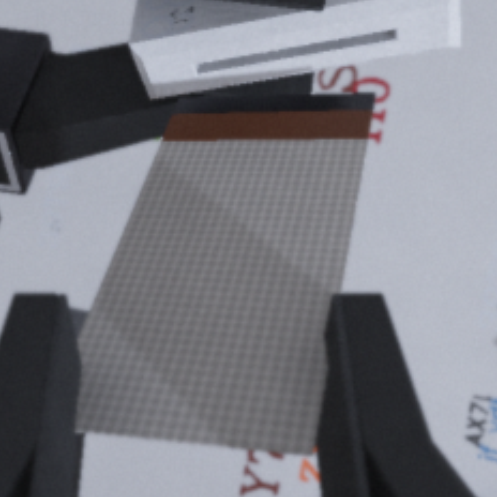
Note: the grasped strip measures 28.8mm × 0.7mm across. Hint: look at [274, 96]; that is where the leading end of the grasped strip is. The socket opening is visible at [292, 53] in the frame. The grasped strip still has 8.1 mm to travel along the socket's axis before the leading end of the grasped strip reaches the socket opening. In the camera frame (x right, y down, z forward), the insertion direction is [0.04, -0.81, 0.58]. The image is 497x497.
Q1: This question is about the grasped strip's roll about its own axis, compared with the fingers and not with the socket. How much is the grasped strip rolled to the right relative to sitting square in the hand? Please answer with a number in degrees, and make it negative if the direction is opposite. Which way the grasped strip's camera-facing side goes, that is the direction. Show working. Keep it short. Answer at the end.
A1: Across its tip, its midline runs from [183, 99] to [372, 94]
Square in the fingers, that would run from [180, 81] to [371, 112]
So it's rolled about 13° to the left
Answer: -13
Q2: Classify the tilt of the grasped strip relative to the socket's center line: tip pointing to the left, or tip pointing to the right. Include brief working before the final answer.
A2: Tip at [274, 96]
50 mm back along its center line: [186, 386]
If it were straight, that would be at [270, 406]
The difference has a component of 82.5 px to the left
At about 9.48 px/mm, that's 82.5 / 9.48 = 8.7 mm
Its tail end leans asin(8.7 / 50) = 10° that way, so its tip points to the right
Answer: right
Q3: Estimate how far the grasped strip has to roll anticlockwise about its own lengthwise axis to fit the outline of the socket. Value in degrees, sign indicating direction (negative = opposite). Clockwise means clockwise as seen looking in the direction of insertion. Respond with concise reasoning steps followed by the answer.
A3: Across its tip, its midline runs from [183, 99] to [372, 94]
Matched to the socket, that would run from [184, 102] to [372, 90]
So it's rolled about 2° clockwise
Answer: 2
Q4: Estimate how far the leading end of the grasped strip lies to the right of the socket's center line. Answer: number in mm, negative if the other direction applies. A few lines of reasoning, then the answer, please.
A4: Tip at [274, 96], socket at [292, 53]
Gap along the axis ≈ 8.1 mm
Pushed straight in, it lands at [275, 60]
Its miss has a component of 17.4 px to the left
Scale that way ≈ 6.77 px/mm
Offset = 17.4 / 6.77 = 2.6 mm
Answer: -2.6
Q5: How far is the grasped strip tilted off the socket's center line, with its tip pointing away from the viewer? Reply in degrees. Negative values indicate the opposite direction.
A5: 3
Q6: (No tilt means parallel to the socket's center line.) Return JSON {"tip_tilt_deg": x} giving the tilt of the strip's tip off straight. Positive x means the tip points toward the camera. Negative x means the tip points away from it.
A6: {"tip_tilt_deg": -3}
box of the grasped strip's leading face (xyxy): [182, 92, 372, 101]
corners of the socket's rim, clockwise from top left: [193, 66], [394, 30], [395, 40], [196, 75]
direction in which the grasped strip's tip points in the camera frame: [0.22, -0.77, 0.60]
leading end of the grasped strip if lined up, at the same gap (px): [292, 89]
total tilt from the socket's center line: 11 degrees
